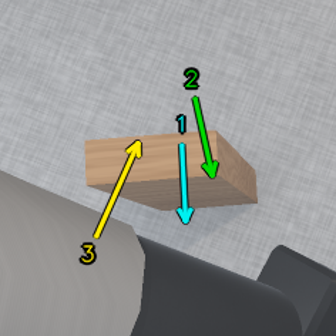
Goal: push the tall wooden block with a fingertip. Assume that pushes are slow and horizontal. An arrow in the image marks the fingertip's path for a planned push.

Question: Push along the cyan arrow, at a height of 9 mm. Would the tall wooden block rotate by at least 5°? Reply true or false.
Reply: true
